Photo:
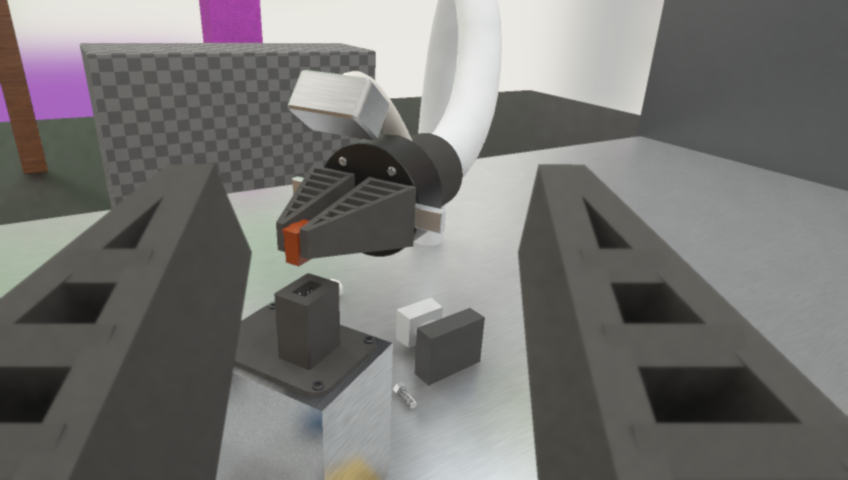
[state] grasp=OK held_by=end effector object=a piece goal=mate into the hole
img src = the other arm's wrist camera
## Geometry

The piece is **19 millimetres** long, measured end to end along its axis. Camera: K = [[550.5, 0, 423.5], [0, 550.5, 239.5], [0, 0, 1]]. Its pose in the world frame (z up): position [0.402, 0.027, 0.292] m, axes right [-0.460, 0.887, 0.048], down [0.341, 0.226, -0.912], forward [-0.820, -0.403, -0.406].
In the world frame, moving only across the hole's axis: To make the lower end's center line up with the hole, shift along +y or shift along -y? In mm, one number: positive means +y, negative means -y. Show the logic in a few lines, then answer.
Move right ≈ 2.3 mm, along [-0.64, 0.77, 0.00]
Move farther from the camera ≈ -1.6 mm, along [-0.77, -0.64, 0.00]
y: 2.3 × 0.77 + -1.6 × -0.64 = 2.8 mm
Answer: 2.8
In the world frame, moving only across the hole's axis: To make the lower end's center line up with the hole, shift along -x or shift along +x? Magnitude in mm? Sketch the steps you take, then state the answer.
Move right ≈ 2.3 mm, along [-0.64, 0.77, 0.00]
Move farther from the camera ≈ -1.6 mm, along [-0.77, -0.64, 0.00]
x: 2.3 × -0.64 + -1.6 × -0.77 = -0.2 mm
Answer: 0.2 mm -x
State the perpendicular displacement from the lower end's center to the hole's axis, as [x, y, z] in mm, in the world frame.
[-0.2, 2.7, 0.0]
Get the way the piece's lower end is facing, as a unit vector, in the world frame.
[0.00, 0.00, -1.00]
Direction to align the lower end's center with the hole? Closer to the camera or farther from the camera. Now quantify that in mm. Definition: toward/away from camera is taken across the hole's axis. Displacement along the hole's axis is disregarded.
1.6 mm closer
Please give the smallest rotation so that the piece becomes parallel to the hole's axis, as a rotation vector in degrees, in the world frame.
[0, 0, 0]
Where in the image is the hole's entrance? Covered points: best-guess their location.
(307, 288)
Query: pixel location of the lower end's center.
(301, 259)
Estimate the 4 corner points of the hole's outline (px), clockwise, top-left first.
(291, 292), (309, 280), (323, 284), (304, 296)
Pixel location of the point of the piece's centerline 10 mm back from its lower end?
(300, 242)
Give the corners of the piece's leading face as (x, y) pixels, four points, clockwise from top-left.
(285, 263), (304, 252), (317, 256), (298, 267)
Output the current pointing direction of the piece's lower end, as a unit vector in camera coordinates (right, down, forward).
[-0.05, 0.91, 0.40]
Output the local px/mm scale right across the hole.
1.9
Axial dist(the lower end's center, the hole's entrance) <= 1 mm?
No
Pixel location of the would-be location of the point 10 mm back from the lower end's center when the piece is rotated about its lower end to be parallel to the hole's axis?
(300, 242)
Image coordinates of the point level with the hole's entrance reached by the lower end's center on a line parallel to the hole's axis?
(303, 287)
